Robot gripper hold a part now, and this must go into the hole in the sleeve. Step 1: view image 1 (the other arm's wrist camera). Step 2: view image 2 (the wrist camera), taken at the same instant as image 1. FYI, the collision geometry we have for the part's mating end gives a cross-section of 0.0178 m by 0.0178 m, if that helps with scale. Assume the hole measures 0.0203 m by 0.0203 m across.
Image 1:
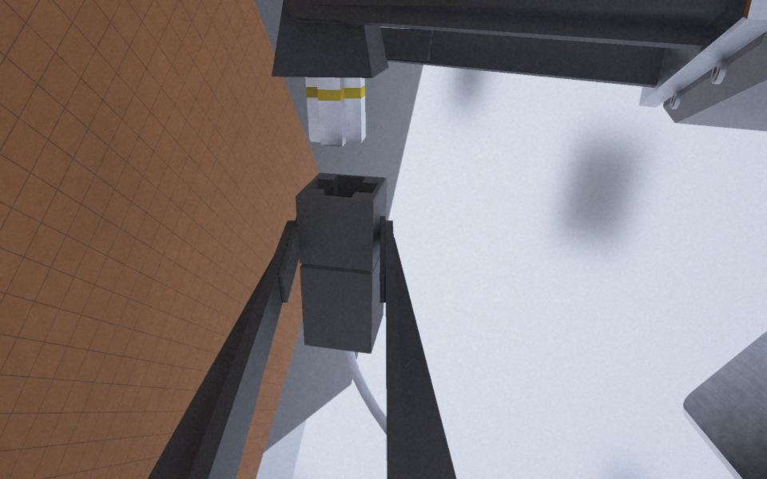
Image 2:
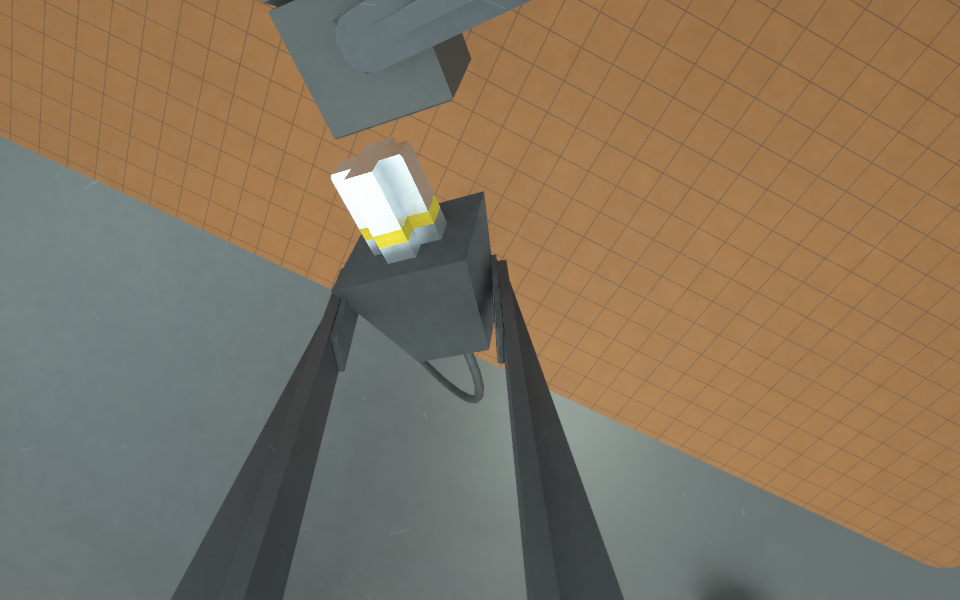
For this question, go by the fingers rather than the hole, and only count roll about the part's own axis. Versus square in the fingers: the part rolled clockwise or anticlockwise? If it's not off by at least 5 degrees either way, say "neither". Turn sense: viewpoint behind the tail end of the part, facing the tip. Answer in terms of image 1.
Anticlockwise
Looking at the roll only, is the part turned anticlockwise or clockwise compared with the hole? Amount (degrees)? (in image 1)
Anticlockwise, 2 degrees
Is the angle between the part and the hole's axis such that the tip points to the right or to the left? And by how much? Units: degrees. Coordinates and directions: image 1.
Right, 1 degree
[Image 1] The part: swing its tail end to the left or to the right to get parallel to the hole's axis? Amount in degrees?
Right, 1 degree
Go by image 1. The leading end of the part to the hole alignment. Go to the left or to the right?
Right
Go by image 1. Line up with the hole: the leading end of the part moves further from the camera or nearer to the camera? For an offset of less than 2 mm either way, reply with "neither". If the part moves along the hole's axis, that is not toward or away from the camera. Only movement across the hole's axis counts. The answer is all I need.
Nearer
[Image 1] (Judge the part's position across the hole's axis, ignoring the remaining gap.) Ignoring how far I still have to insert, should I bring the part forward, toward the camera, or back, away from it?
I should bring it forward.
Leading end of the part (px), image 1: [338, 140]
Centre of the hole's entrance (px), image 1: [343, 185]
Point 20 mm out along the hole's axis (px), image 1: [343, 122]
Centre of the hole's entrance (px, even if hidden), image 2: [407, 98]
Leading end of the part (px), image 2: [369, 157]
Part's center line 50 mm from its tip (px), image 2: [454, 324]
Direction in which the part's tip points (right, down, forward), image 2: [-0.35, -0.75, -0.56]
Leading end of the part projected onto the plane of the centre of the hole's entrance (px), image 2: [346, 112]
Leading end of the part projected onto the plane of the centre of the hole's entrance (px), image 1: [338, 170]
